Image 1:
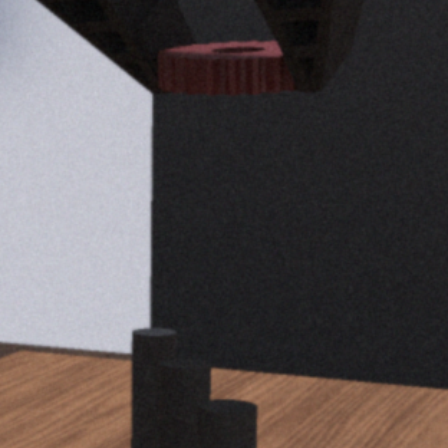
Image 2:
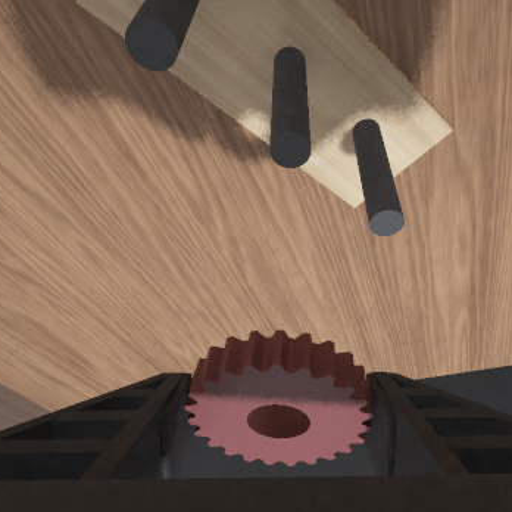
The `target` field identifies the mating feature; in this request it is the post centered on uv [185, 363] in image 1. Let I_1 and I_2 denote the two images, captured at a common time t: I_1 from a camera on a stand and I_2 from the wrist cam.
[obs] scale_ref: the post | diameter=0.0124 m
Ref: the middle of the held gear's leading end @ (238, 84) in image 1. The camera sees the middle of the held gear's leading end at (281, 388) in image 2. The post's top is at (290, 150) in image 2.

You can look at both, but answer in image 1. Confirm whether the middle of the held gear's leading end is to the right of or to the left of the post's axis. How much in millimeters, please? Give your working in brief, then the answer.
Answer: Leading end at (238, 84), post at (185, 363)
Gap along the axis ≈ 67.4 mm
Pushed straight on, it lands at (233, 355)
Its miss has a component of 47.2 px right
Scale that way ≈ 4.05 px/mm
Offset = 47.2 / 4.05 = 11.7 mm
Answer: right, 11.7 mm
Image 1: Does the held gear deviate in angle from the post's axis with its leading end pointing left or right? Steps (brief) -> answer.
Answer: Leading end at (238, 84)
10 mm back along its center line: (238, 42)
If it were straight, that would be at (239, 42)
The difference has a component of 1.3 px left
At about 4.16 px/mm, that's 1.3 / 4.16 = 0.3 mm
Its back end leans asin(0.3 / 10) = 2° that way, so its leading end points right
Answer: right
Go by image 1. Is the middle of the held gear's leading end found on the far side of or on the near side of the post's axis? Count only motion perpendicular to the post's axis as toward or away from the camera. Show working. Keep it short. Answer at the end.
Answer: Image 1: leading end at (238, 84), post at (185, 363)
Image 2: leading end at (281, 388), post at (290, 150)
Let g be the gap along the axis, d the offset away from image 1's camera, and s the offset to the right in image 1
s ≈ 11.6 mm
In image 1 it looks 68.3 mm out along the axis: 0.98 g + 0.2 d = 68.3
In image 2 it looks -2.5 mm across the axis (right is positive): 0.59 d - 0.81 s = -2.5
Solving: g = 67.3 mm, d = 11.7 mm
Answer: far side
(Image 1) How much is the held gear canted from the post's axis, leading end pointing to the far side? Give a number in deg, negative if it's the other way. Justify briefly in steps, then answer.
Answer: If it were straight, the held gear would be seen about 91° from end-on
It's seen about 82° from end-on
Its back end leans 91 - 82 = 9° to the near side, so its leading end points to the far side
Answer: 9
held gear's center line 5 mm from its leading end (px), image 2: (279, 408)
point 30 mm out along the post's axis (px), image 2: (291, 219)
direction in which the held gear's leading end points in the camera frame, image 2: [0.04, -0.65, 0.76]
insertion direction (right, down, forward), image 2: [-0.03, -0.75, 0.66]
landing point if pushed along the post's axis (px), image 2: (283, 194)
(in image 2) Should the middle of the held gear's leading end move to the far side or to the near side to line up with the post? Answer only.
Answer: near side
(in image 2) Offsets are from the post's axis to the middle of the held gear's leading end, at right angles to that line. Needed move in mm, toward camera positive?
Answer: 16.4 mm
